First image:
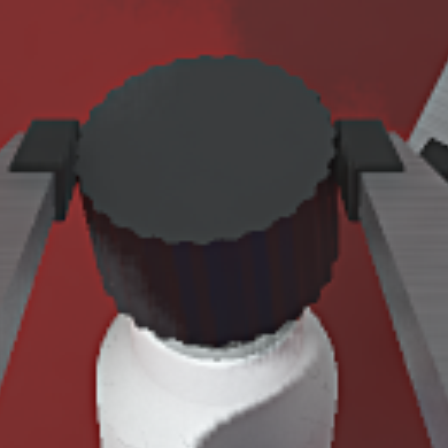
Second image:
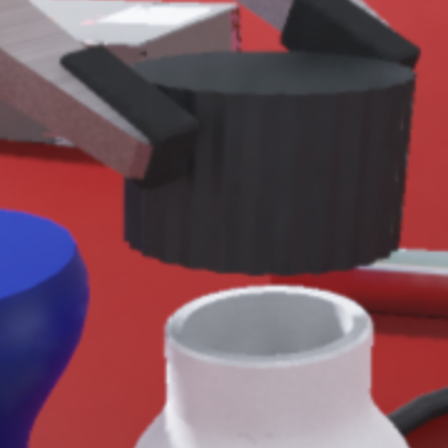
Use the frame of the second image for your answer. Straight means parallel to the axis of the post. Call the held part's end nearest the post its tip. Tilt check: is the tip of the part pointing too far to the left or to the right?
left

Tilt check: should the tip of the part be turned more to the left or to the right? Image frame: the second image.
right

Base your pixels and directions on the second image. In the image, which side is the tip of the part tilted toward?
Left

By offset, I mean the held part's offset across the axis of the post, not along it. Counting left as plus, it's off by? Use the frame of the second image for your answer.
0.8 mm

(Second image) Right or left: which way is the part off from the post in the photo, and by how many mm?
Left, 0.8 mm

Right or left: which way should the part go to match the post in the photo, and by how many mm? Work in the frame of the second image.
Right, 0.8 mm

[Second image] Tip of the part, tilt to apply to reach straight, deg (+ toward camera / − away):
-4°

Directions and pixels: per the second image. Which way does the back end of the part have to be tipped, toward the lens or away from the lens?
Toward the lens
